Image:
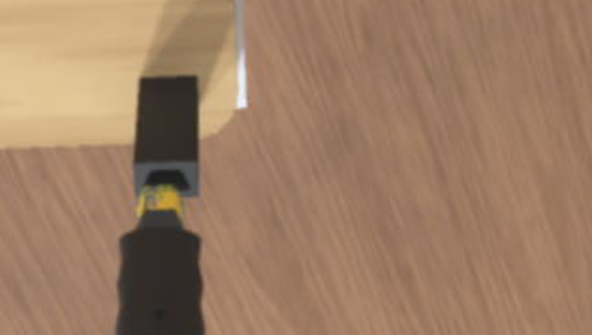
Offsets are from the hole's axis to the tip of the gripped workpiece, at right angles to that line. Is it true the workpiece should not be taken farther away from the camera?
No

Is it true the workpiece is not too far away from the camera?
Yes

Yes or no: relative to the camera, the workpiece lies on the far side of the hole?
No

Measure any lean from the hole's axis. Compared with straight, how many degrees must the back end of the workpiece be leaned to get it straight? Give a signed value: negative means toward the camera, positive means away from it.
+3°

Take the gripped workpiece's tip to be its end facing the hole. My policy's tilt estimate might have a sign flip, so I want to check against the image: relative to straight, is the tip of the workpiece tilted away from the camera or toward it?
The tip is tilted away from the camera.

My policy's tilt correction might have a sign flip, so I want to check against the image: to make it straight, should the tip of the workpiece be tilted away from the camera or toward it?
The tip should be tilted toward the camera.

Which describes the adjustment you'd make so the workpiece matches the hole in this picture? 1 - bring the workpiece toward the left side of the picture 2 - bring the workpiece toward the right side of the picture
2

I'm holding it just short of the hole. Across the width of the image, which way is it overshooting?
To the left.

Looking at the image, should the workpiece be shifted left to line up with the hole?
No
